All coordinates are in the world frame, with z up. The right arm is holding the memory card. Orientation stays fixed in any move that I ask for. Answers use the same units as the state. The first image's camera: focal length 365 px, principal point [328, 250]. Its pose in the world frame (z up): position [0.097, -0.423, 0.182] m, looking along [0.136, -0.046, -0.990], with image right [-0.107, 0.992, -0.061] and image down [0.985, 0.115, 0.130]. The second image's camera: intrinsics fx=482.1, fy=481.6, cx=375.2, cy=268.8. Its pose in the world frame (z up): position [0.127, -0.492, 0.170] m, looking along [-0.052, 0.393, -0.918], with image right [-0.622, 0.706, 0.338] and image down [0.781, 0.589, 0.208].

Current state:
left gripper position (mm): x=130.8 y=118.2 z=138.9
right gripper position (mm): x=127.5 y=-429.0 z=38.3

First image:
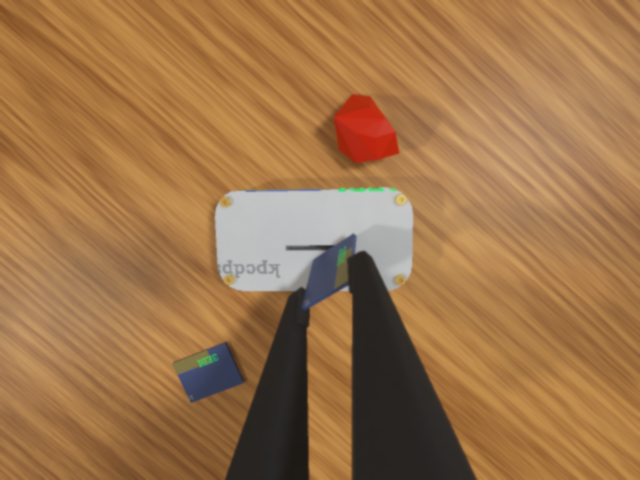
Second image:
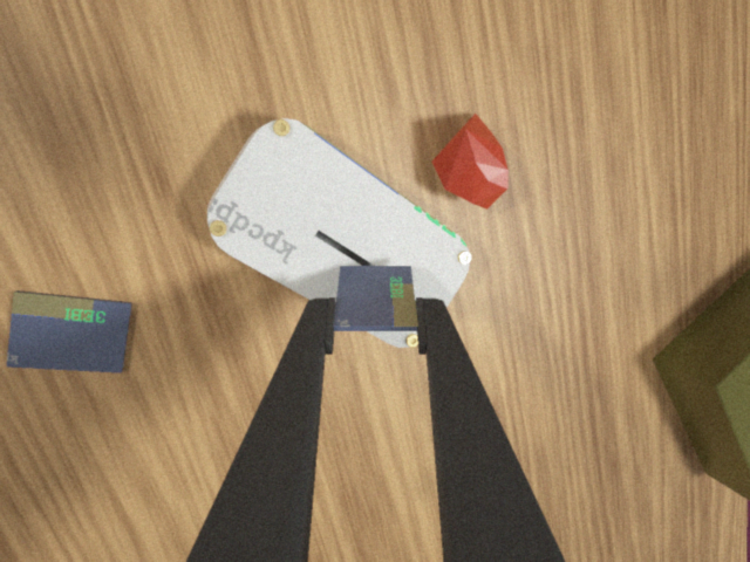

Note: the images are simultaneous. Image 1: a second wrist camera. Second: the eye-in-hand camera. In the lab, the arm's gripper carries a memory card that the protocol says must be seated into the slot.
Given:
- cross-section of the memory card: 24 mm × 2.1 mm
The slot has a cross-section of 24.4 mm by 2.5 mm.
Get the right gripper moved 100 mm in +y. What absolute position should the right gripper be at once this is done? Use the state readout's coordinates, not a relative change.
x=127.5 y=-329.0 z=38.3
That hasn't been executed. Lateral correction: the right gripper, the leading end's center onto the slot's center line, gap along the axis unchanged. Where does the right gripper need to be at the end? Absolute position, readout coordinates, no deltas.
x=129.3 y=-439.5 z=38.3
